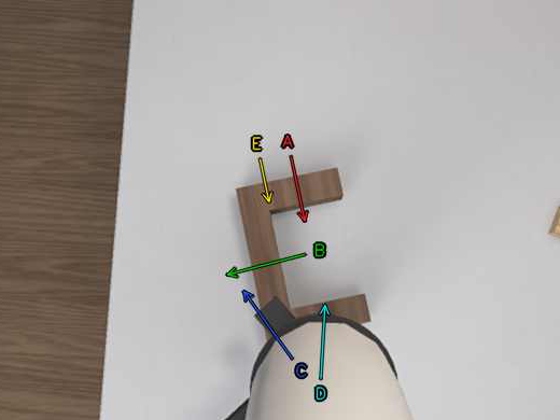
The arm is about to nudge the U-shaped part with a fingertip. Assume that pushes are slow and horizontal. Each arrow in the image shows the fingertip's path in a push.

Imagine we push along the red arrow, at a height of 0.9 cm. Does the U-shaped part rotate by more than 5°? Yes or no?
Yes
